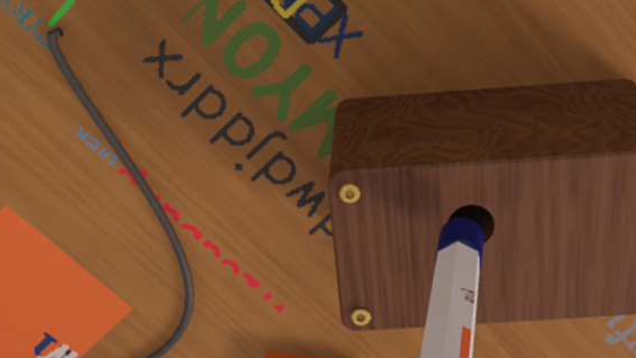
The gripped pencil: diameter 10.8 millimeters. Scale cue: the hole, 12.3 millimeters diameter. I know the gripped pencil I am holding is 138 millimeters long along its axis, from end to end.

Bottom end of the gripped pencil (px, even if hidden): [461, 235]
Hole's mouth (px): [470, 226]
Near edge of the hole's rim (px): [466, 205]
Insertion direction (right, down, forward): [0.01, -0.47, 0.88]
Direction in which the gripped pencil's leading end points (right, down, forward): [0.15, -0.48, 0.86]
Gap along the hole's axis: 8 mm
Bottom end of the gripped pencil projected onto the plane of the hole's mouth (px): [459, 222]
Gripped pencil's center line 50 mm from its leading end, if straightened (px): [483, 346]

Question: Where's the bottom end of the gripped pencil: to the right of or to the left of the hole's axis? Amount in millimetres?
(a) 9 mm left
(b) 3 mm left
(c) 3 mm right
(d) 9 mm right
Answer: b

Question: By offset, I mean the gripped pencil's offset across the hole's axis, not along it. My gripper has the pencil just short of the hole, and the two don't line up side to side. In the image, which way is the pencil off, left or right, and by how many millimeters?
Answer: Left, 3 mm

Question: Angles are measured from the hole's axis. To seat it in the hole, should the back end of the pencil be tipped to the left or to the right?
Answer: right

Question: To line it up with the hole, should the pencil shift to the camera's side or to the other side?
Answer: the other side

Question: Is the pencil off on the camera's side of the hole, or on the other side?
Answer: the camera's side
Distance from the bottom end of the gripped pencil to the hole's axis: 3 mm
